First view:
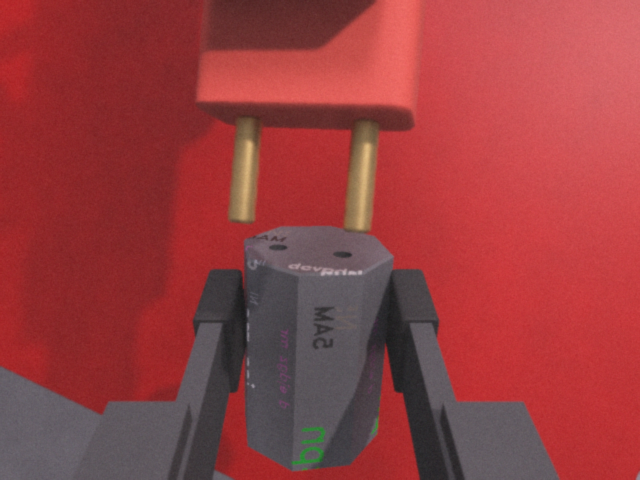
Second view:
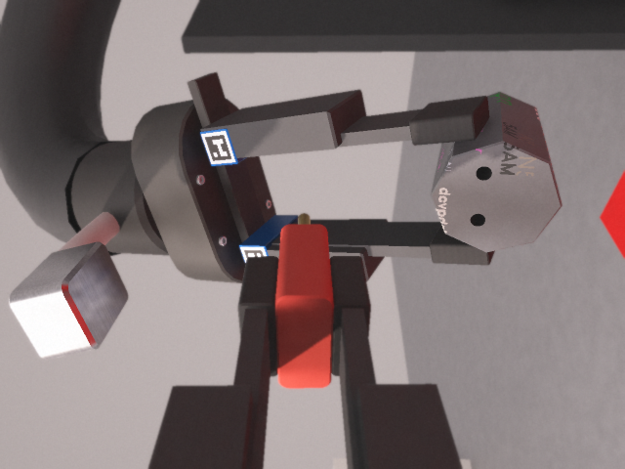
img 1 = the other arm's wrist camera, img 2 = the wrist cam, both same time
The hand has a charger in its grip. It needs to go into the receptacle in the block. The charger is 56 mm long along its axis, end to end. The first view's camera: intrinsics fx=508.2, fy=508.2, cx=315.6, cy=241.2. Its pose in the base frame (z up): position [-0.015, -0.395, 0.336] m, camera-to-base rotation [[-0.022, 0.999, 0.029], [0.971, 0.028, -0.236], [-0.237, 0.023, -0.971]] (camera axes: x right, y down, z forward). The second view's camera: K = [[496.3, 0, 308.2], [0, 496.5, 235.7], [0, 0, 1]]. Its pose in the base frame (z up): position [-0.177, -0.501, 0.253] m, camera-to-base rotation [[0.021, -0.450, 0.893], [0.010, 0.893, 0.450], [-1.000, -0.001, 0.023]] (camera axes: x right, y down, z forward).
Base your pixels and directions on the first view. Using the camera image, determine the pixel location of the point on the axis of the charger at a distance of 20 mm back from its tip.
x=307, y=100
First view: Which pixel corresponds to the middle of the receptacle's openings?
x=309, y=250
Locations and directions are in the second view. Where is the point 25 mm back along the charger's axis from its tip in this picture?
x=304, y=279
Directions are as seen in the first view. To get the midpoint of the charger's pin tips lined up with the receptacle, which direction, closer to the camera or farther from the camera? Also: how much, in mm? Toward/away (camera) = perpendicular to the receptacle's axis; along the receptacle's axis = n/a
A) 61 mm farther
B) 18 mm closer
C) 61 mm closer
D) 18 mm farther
A
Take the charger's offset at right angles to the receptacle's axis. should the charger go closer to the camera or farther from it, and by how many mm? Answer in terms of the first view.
farther from the camera, 61 mm
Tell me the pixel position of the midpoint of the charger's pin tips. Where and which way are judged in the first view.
x=297, y=227
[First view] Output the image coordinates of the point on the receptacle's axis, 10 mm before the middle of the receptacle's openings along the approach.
x=311, y=217
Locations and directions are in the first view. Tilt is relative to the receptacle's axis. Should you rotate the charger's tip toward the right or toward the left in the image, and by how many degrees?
Toward the right, 3°
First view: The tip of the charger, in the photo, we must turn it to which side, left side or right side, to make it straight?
right
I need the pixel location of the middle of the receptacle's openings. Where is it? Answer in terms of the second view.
x=480, y=197
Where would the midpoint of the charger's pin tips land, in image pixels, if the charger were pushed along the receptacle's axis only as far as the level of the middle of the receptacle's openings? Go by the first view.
x=292, y=368
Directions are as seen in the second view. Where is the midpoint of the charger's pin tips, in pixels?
x=304, y=240
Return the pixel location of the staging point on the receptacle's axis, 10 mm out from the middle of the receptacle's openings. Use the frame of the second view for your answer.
x=480, y=210
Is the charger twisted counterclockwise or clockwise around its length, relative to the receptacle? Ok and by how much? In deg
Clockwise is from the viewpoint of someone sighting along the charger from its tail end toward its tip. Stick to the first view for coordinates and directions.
3° clockwise
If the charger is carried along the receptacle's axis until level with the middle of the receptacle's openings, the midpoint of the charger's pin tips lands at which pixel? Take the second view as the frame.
x=323, y=208
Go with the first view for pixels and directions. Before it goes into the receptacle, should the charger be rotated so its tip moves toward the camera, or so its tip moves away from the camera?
It should be rotated so its tip moves away from the camera.
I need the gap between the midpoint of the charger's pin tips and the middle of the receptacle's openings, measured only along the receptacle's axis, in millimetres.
26
